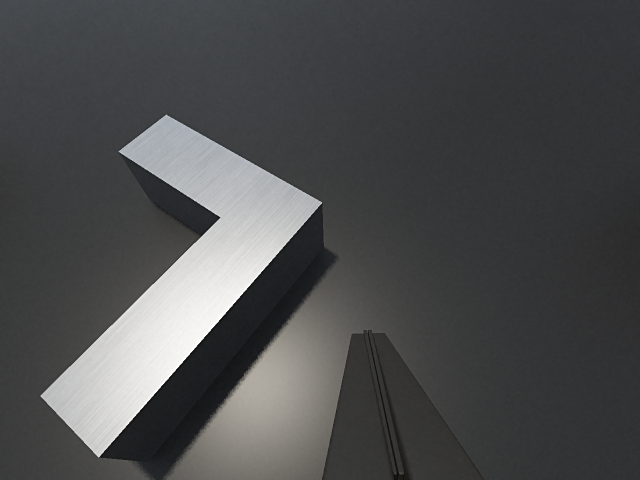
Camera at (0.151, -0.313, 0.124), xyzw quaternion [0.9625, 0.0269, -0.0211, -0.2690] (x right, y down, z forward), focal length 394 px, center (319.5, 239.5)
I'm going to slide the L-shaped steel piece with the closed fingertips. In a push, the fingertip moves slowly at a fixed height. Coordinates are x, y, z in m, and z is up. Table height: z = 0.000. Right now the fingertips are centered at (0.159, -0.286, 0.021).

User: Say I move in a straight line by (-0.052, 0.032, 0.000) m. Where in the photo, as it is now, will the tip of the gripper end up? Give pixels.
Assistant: (197, 243)

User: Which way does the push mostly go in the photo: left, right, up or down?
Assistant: left

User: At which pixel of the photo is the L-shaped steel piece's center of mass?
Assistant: (208, 257)

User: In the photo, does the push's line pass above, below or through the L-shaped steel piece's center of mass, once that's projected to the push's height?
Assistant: Through it

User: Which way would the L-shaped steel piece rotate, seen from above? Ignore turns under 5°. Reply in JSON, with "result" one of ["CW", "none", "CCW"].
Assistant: {"result": "none"}
